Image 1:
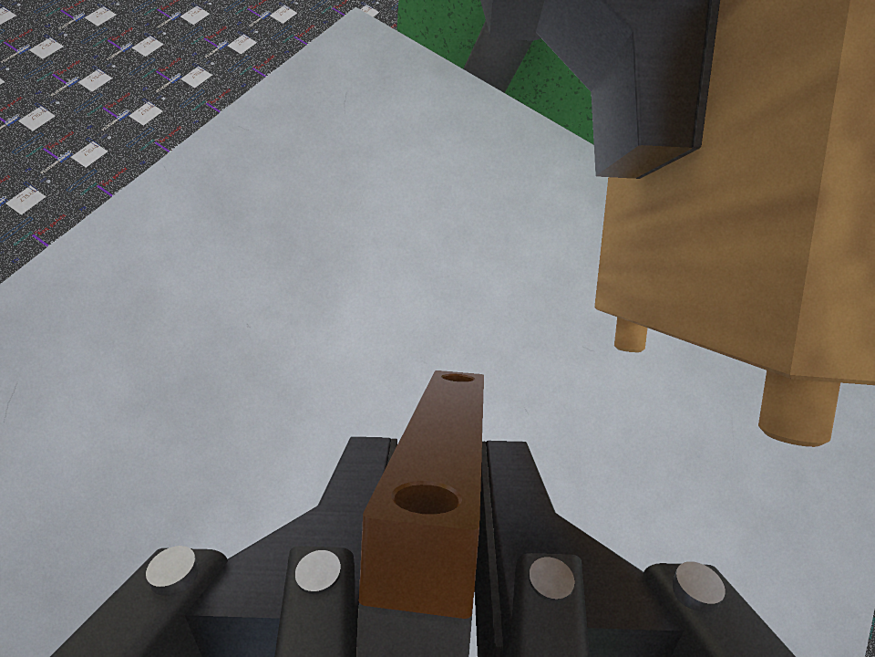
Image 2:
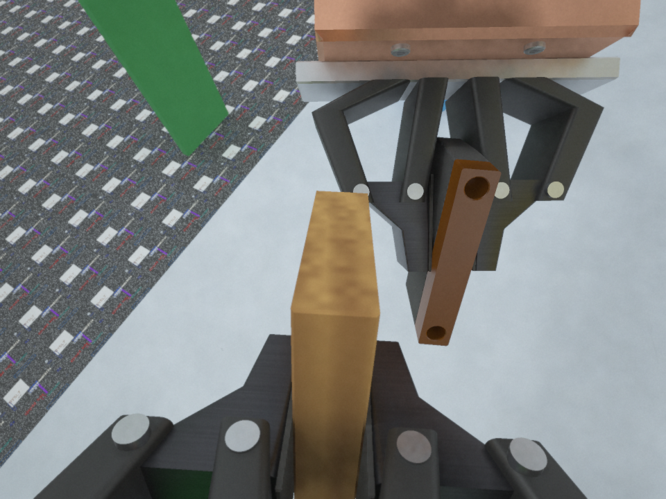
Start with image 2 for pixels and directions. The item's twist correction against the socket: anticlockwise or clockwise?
The twist correction is clockwise.

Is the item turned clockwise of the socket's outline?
No.

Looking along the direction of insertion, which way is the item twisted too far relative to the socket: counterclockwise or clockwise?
counterclockwise

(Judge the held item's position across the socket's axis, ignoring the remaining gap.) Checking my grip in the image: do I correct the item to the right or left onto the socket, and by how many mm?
Right, 32.3 mm
